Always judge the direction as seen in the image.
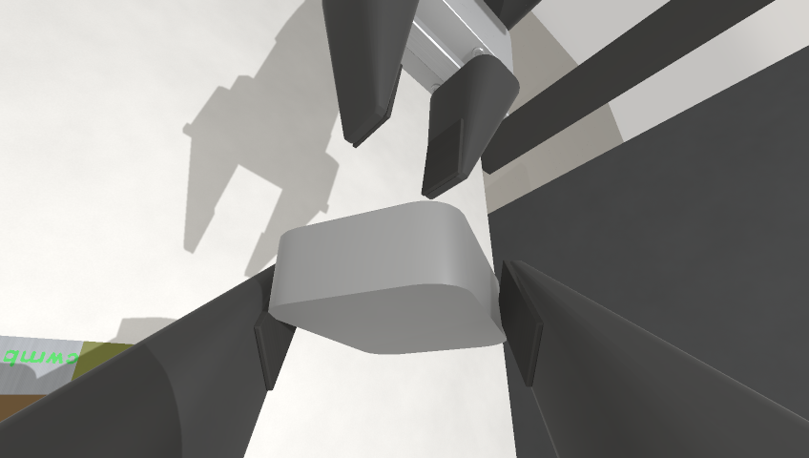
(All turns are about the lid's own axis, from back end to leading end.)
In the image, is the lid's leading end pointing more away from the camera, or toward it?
Away

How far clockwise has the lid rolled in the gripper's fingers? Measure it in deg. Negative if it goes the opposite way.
-22
